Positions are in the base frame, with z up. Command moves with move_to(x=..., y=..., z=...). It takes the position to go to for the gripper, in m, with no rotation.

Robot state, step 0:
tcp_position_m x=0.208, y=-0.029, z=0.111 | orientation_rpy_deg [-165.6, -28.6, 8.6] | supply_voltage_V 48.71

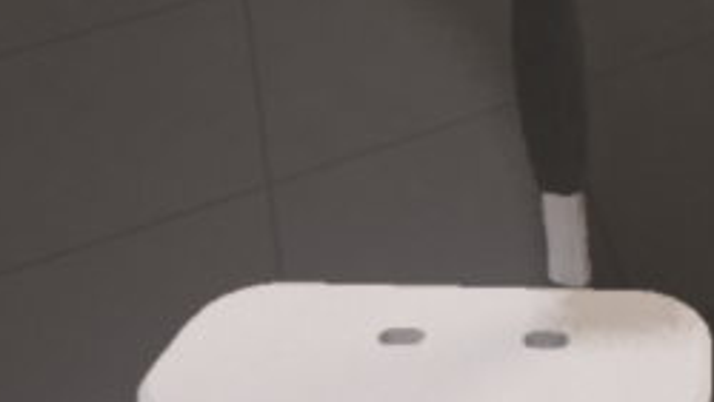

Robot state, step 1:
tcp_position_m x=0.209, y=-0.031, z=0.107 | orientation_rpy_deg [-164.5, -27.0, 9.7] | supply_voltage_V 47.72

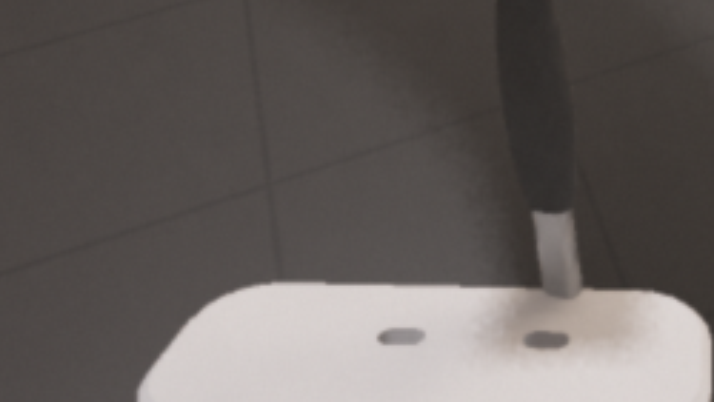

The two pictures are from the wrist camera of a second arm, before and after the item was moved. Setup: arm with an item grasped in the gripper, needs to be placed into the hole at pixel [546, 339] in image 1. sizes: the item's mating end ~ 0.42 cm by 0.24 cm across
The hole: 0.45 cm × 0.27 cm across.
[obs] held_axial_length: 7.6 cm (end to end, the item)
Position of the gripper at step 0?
x=0.208, y=-0.029, z=0.111
